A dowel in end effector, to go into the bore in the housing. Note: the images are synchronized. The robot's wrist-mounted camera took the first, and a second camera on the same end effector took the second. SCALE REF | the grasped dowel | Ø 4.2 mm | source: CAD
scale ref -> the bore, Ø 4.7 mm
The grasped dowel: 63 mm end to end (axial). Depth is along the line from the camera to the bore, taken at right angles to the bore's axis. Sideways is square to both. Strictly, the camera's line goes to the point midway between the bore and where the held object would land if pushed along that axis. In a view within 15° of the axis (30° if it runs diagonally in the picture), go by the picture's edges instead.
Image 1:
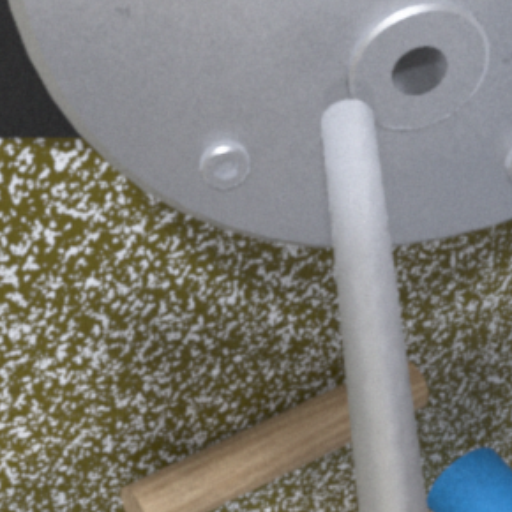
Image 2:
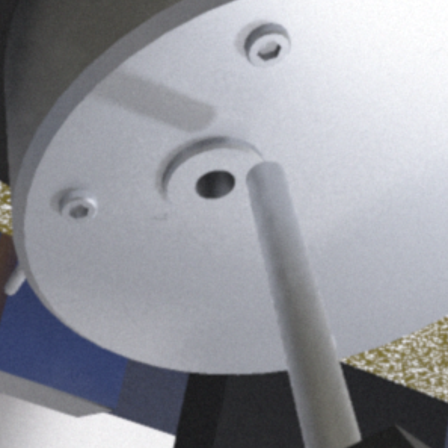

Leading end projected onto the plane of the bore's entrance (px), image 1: x=334, y=86
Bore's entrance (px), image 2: x=215, y=184
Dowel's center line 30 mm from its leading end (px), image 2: x=317, y=381

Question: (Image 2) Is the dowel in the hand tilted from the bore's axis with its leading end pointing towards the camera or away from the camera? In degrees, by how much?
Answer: Away, 11°

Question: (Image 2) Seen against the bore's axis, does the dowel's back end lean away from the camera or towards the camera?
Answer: Towards
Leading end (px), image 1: x=347, y=119
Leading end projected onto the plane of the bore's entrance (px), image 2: x=255, y=142
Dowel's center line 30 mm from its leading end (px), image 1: x=381, y=410
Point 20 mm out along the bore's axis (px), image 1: x=484, y=202
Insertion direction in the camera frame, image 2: [-0.06, -0.80, 0.59]

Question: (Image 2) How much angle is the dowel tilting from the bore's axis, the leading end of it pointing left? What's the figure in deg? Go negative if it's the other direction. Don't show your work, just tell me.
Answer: -1

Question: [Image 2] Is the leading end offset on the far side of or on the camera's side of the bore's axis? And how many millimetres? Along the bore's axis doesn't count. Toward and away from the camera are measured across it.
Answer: Camera's side, 5 mm

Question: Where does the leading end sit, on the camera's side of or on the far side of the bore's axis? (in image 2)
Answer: Camera's side
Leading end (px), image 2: x=265, y=178
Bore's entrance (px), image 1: x=419, y=71
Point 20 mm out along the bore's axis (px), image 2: x=247, y=322
